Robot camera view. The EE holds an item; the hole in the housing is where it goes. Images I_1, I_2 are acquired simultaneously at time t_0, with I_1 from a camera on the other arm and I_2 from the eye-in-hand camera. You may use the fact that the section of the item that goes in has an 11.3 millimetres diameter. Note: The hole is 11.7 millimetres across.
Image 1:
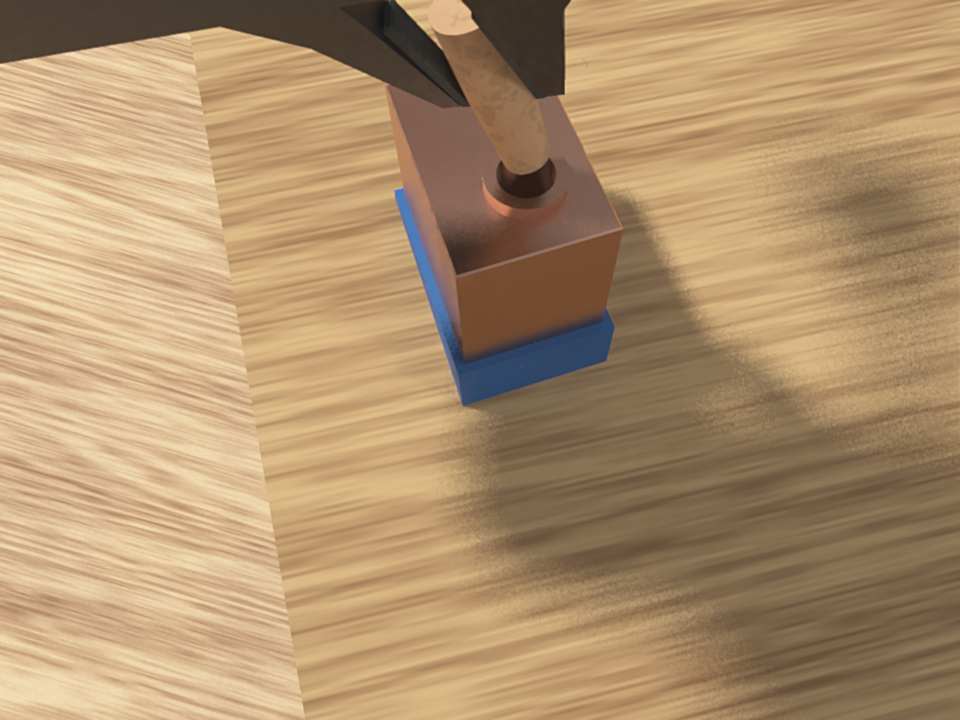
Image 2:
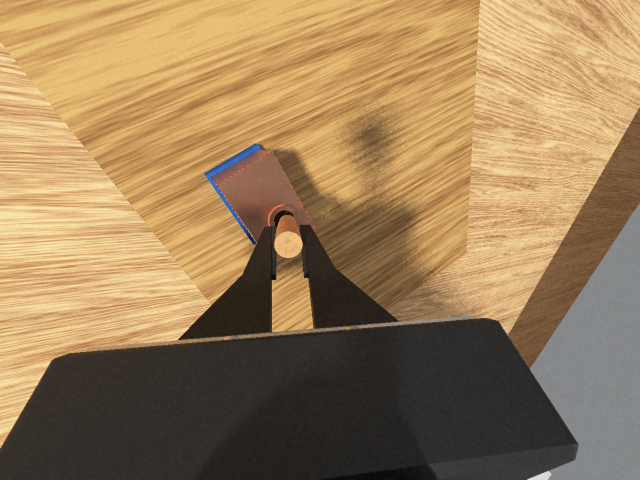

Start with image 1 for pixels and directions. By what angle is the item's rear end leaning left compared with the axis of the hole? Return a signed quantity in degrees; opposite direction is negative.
17
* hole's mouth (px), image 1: (526,173)
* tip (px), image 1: (526,154)
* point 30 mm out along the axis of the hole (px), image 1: (530,53)
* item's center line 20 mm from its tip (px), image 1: (494,76)
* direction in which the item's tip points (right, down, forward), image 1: [0.31, 0.44, 0.84]
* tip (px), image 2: (287,222)
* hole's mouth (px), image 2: (284,220)
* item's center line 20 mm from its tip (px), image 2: (287,234)
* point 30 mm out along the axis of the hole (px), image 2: (303,235)
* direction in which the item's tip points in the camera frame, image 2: [-0.12, -0.33, 0.94]
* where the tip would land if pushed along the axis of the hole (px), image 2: (284,220)
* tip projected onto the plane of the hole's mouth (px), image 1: (526,173)

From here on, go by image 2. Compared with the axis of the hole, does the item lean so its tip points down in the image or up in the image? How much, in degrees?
1° up
